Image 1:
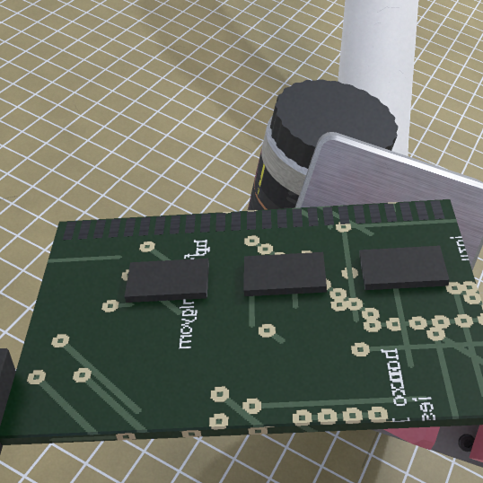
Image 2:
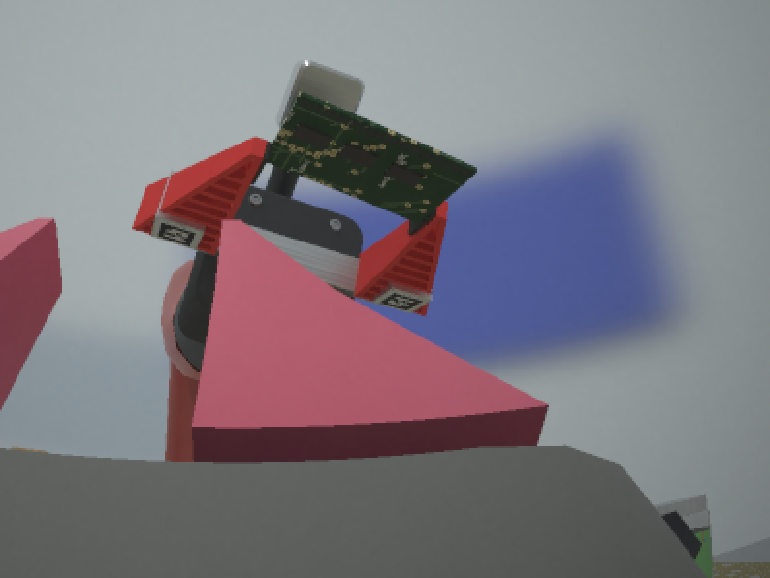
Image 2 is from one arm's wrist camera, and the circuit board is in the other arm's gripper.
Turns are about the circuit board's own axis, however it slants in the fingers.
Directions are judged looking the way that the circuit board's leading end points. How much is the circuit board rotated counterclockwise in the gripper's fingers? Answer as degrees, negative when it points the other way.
4.2

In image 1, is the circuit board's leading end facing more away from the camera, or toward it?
away

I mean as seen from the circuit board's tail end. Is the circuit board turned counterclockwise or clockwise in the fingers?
counterclockwise
